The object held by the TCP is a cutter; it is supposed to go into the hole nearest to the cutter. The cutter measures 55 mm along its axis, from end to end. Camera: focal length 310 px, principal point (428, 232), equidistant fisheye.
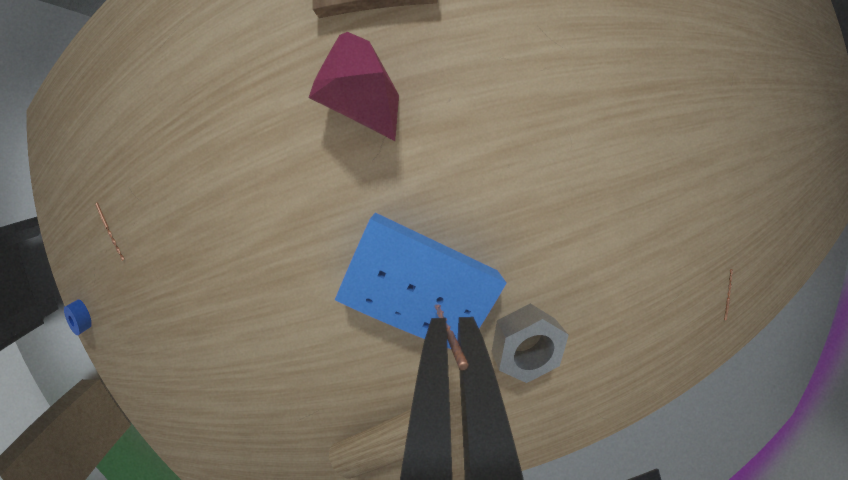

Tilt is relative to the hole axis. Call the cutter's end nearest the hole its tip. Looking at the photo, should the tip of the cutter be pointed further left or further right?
It should be pointed further right.
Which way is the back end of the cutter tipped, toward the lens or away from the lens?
Toward the lens
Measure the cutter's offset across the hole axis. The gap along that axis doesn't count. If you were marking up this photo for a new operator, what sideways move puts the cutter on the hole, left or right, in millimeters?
Right, 2 mm
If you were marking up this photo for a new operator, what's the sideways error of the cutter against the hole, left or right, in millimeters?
Left, 2 mm
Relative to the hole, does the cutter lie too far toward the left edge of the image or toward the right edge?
It lies too far toward the left edge.
